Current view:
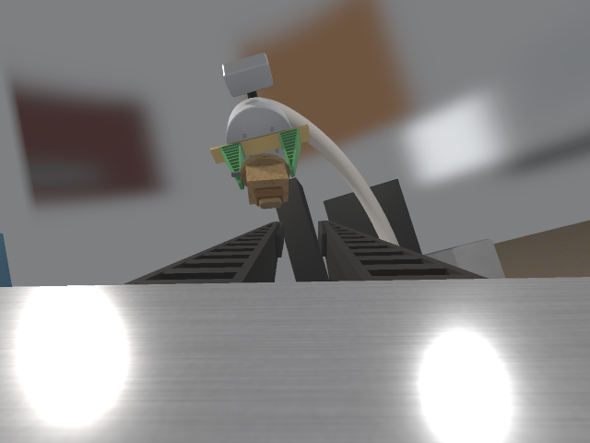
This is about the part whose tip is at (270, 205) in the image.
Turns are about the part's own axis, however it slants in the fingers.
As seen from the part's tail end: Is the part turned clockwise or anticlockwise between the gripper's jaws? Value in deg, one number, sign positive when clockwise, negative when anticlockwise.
-12
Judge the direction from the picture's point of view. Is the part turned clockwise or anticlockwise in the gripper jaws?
clockwise
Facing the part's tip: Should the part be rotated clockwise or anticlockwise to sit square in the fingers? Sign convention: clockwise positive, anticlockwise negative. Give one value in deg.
-12
